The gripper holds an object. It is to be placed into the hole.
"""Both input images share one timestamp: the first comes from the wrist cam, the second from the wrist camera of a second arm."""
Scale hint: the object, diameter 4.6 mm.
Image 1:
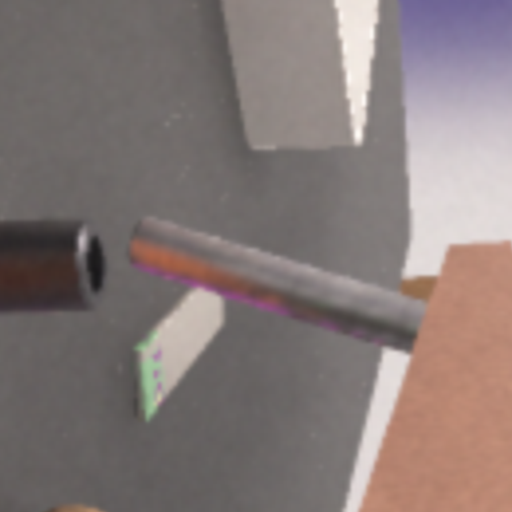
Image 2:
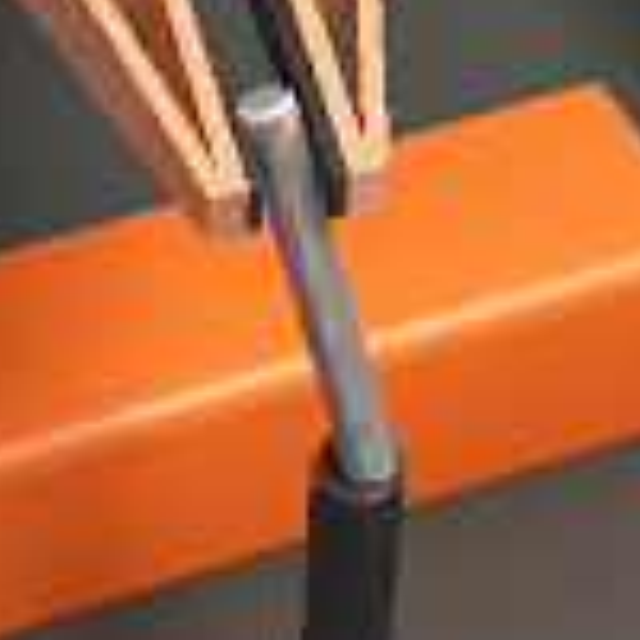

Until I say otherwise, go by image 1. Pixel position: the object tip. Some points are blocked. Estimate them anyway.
(136, 240)

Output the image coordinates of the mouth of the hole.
(95, 264)

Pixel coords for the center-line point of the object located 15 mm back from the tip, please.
(294, 290)

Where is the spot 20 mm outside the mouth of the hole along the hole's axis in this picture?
(324, 258)

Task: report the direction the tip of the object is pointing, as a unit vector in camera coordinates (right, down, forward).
[-0.94, -0.27, 0.19]

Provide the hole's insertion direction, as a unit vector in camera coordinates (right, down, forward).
[-1.00, 0.03, 0.07]

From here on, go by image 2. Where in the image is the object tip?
(372, 470)

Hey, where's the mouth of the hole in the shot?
(358, 461)

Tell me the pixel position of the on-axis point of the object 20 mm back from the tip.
(316, 278)

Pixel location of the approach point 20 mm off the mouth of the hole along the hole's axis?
(368, 299)

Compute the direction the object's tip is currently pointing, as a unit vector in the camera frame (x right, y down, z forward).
[0.29, 0.82, 0.49]

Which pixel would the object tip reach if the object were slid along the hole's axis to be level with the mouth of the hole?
(371, 493)

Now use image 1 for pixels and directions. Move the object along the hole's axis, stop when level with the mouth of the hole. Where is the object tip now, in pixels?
(104, 241)

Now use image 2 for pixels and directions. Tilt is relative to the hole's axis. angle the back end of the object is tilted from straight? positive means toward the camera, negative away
-11°

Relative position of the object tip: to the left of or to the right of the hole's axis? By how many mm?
1.3 mm right

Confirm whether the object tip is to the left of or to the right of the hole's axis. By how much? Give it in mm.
1.3 mm right

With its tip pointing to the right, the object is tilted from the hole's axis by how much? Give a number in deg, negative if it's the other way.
16

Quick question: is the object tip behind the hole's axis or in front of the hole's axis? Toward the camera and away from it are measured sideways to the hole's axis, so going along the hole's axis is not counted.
In front

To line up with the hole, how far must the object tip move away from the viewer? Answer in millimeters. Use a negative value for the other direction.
3.4

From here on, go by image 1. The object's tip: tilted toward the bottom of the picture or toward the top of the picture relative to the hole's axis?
Up
